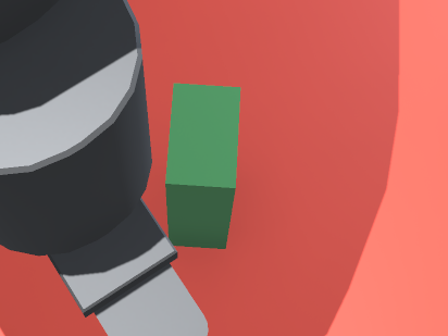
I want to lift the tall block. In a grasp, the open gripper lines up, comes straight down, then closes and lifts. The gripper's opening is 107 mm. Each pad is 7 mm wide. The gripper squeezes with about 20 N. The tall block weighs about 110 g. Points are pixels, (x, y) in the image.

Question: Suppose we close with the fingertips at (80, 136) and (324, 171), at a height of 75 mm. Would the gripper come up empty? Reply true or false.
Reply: false
